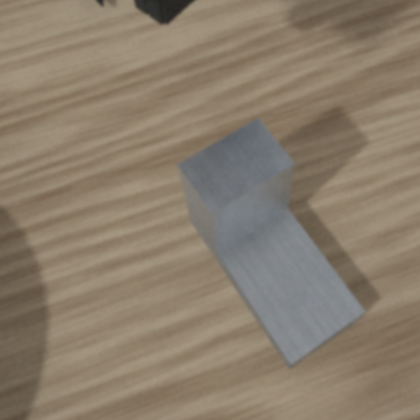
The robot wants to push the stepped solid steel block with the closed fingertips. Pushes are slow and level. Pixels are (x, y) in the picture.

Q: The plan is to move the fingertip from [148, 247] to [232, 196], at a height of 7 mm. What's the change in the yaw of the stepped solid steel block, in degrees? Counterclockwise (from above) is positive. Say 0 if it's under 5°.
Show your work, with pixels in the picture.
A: In the picture, it goes mostly right.
The center of mass is at [255, 226]. Projected to the push's height, it's at [254, 238].
The push's line passes above the center of mass.
Pushing right, above the center of mass, turns it clockwise.
Answer: -31
